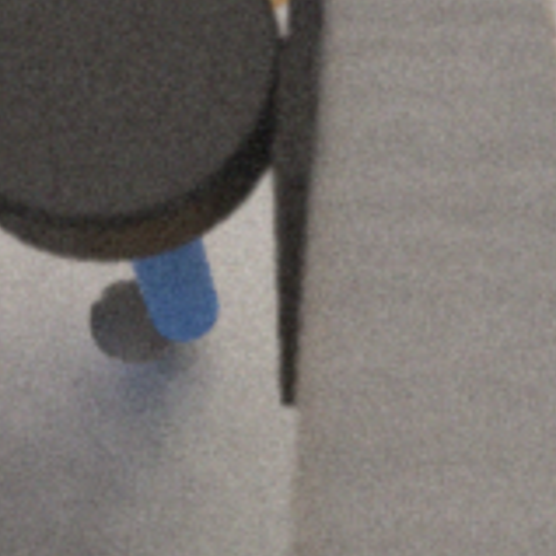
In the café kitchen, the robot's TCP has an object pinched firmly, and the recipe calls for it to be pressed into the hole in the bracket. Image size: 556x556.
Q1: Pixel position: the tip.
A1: (185, 308)
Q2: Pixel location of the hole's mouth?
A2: (133, 321)
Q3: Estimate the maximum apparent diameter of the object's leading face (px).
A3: 69 px
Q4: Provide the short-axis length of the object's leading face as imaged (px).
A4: 65 px
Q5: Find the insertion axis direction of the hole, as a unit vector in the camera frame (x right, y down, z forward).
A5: [-0.24, 0.43, 0.87]
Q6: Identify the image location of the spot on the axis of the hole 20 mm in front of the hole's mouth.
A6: (177, 202)
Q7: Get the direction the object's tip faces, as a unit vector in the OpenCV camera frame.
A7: [0.00, 0.42, 0.91]
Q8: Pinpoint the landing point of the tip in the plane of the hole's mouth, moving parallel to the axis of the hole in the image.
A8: (178, 324)
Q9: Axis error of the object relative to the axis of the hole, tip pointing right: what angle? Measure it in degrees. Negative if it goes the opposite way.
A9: 13
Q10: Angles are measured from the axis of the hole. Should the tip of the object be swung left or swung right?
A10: It should be swung left.
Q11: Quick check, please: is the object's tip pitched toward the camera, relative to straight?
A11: No
